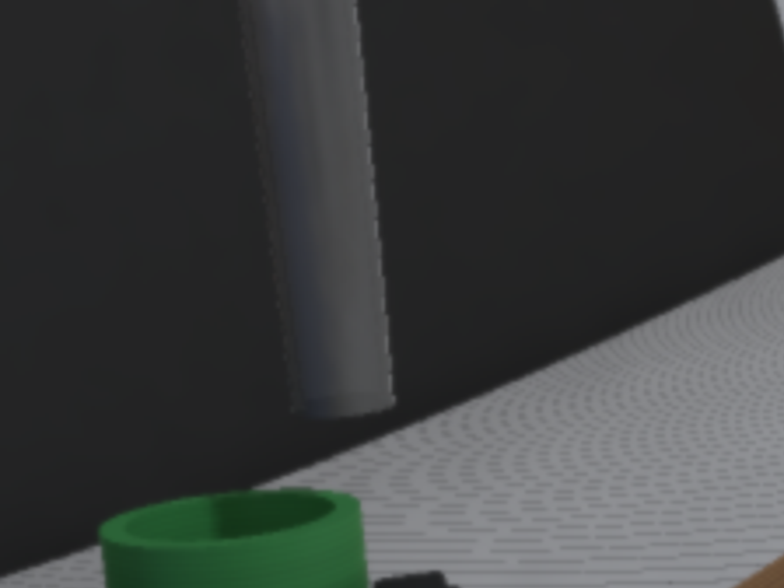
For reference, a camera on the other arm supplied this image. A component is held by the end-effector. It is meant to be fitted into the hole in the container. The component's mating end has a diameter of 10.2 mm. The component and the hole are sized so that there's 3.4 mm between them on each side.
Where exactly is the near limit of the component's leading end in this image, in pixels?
(346, 416)
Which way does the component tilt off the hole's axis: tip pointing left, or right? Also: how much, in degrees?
0 deg
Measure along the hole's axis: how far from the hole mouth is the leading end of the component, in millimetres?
7.5 mm
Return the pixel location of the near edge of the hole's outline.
(228, 539)
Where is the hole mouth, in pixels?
(229, 516)
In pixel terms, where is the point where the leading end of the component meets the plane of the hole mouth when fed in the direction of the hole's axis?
(353, 496)
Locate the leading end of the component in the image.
(343, 409)
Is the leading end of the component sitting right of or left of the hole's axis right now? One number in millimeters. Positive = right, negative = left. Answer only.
10.0
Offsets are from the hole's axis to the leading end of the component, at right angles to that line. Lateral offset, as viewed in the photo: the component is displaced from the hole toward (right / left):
Right
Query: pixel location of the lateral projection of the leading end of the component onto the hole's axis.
(219, 428)
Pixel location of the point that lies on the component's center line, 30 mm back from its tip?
(302, 49)
